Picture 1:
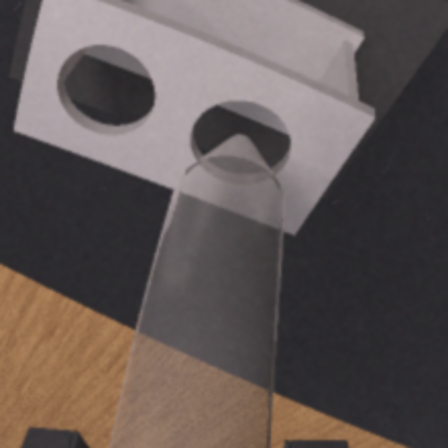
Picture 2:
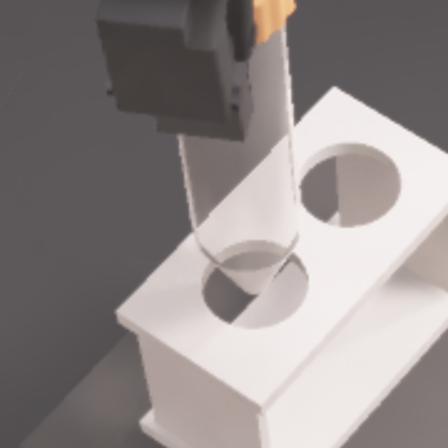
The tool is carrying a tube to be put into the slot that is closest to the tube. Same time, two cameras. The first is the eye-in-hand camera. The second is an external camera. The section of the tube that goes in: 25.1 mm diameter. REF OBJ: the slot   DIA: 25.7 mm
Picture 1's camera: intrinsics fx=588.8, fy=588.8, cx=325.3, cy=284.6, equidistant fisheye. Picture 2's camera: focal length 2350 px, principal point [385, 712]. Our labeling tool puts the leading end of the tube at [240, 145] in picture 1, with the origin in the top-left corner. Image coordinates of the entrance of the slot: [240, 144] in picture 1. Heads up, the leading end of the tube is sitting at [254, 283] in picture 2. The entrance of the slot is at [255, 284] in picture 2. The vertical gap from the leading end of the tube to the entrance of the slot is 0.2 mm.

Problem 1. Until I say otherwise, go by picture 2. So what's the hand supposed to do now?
It's lined up and straight, so slide it straight in.
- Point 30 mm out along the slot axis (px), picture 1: [225, 223]
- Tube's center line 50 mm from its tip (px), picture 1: [213, 294]
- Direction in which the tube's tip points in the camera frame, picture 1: [0.00, -0.74, 0.68]
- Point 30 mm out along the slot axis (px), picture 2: [245, 206]
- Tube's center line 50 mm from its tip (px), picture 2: [238, 150]
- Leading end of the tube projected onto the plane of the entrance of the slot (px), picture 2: [254, 283]
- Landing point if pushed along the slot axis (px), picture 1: [240, 144]

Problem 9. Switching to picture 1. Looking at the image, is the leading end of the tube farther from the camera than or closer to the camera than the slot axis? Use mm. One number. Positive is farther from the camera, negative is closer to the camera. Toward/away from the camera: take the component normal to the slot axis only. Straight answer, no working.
0
